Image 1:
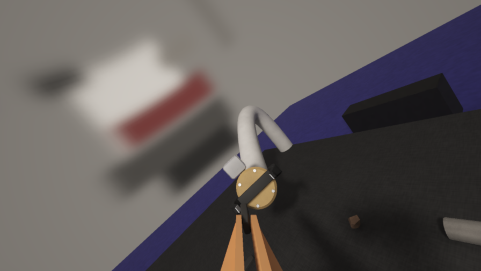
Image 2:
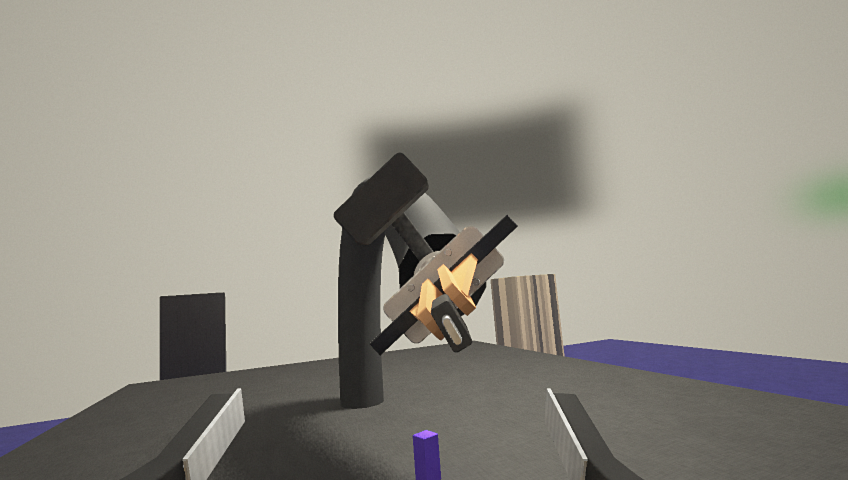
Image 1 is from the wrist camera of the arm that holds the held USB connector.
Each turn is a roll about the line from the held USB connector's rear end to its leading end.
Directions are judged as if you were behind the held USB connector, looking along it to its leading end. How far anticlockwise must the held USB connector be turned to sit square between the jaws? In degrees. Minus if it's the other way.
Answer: -12
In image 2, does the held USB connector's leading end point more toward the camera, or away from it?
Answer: toward
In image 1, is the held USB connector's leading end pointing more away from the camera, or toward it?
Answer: away
